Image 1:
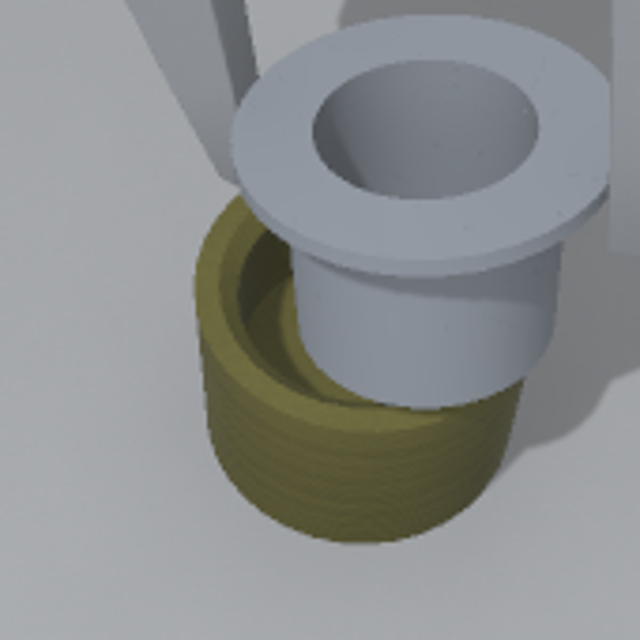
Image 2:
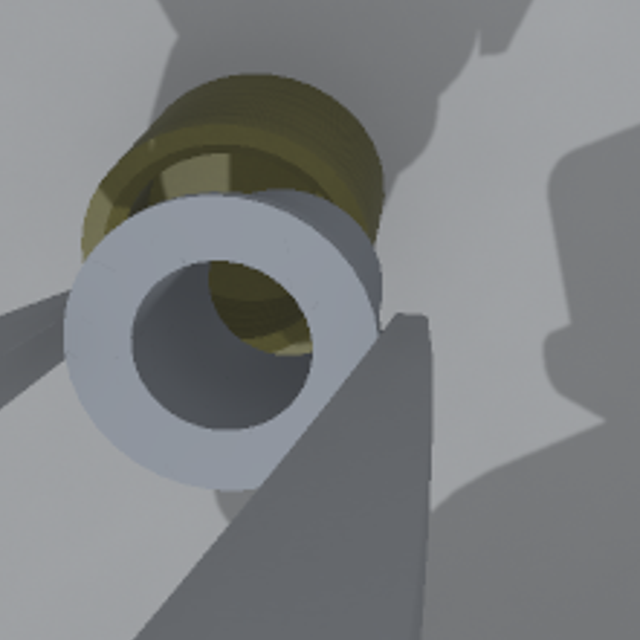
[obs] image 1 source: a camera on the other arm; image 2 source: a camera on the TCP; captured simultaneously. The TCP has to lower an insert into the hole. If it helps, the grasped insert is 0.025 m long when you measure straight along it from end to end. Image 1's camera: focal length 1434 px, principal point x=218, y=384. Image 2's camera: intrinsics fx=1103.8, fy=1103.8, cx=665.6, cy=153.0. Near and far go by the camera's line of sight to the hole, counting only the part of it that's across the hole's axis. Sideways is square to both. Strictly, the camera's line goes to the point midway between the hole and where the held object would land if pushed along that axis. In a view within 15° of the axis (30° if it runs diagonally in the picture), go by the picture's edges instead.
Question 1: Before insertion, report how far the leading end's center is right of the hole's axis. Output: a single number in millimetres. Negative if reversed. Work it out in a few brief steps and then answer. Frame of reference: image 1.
Leading end at x=425, y=312, hole at x=366, y=281
Gap along the axis ≈ 2.7 mm
Pushed straight in, it lands at x=423, y=326
Its miss has a component of 60.6 px right
Scale that way ≈ 9.18 px/mm
Offset = 60.6 / 9.18 = 6.6 mm
=> 6.6
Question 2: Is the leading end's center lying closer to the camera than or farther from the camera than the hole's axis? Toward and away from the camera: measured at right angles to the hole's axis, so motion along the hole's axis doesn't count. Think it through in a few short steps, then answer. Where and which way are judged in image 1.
Image 1: leading end at x=425, y=312, hole at x=366, y=281
Image 2: leading end at x=285, y=283, hole at x=229, y=254
Let g be the gap along the axis, d the offset away from image 1's camera, and s the offset to the right in image 1
s ≈ 6.6 mm
In image 1 it looks -2.8 mm out along the axis: 0.59 g + 0.81 d - 0.03 s = -2.8
In image 2 it looks 0.7 mm out along the axis: 0.44 g - 0.66 d - 0.6 s = 0.7
Solving: g = 2.8 mm, d = -5.2 mm
=> Closer
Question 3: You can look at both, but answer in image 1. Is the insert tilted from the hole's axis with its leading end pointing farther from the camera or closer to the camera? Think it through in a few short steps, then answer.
If it were straight, the insert would be seen about 35° from end-on
It's seen about 45° from end-on
Its tail end leans 45 - 35 = 10° farther from the camera, so its leading end points closer to the camera
=> Closer
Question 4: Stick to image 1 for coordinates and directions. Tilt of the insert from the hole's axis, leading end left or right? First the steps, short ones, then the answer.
Leading end at x=425, y=312
20 mm back along its center line: x=424, y=165
If it were straight, that would be at x=441, y=192
The difference has a component of 18.9 px left
At about 10.53 px/mm, that's 18.9 / 10.53 = 1.8 mm
Its tail end leans asin(1.8 / 20) = 5° that way, so its leading end points right
=> Right
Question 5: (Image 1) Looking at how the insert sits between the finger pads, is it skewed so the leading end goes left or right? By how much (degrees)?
Left, 4°
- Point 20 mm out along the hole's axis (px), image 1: x=375, y=163
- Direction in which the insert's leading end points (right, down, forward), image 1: [0.11, 0.67, 0.74]
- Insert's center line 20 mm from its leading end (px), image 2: x=236, y=332
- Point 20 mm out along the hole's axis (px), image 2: x=196, y=320
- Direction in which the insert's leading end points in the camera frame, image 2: [-0.04, -0.18, 0.98]
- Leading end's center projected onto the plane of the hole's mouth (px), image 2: x=288, y=275
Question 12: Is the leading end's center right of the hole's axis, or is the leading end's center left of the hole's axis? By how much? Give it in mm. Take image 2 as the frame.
Right, 8.4 mm
